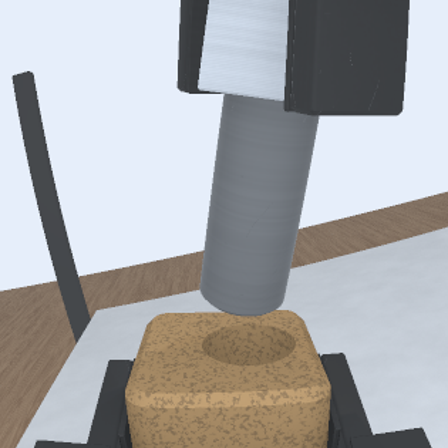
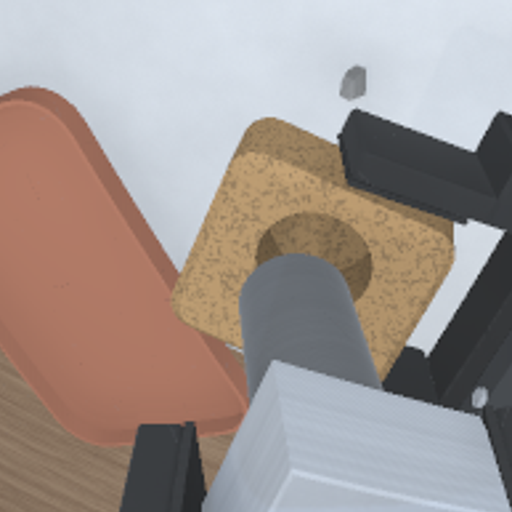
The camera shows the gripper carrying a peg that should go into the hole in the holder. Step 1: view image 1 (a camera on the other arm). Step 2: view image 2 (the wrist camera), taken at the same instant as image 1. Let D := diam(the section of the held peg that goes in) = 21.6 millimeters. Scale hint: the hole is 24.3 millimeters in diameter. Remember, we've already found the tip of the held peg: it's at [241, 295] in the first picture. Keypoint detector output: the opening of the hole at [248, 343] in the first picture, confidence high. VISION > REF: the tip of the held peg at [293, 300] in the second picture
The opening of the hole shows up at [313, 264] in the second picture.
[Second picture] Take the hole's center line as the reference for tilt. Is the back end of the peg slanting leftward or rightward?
It slants rightward.

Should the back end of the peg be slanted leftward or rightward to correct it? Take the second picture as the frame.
It should be slanted leftward.

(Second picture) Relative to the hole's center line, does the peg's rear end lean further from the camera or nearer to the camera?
nearer

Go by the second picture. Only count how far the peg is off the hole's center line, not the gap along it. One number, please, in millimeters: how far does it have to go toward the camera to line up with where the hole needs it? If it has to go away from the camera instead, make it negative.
+1.1 mm
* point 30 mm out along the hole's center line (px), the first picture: [247, 231]
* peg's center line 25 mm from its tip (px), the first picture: [256, 205]
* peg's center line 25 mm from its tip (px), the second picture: [309, 371]
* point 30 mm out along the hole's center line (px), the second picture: [294, 349]
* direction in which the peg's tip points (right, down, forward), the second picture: [-0.18, -0.26, 0.95]
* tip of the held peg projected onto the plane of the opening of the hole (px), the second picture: [301, 266]
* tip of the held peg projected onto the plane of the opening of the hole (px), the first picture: [242, 340]

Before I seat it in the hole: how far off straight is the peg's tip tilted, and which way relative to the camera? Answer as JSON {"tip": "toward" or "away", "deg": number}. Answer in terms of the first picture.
{"tip": "away", "deg": 10.9}
